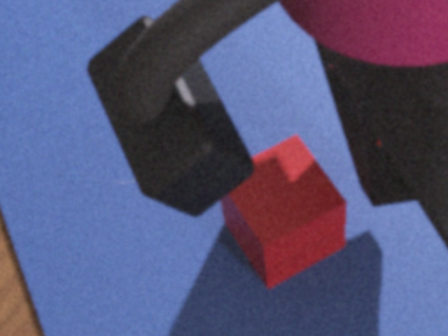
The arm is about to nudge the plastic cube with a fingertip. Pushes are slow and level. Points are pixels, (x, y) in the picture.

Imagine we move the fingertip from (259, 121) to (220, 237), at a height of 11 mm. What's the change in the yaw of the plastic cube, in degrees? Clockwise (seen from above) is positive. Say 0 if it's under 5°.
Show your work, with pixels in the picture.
In the picture, it goes mostly down.
The center of mass is at (282, 212). Projected to the push's height, it's at (283, 218).
The push's line passes left of the center of mass.
Pushing down, left of the center of mass, turns it counterclockwise.
Answer: -30
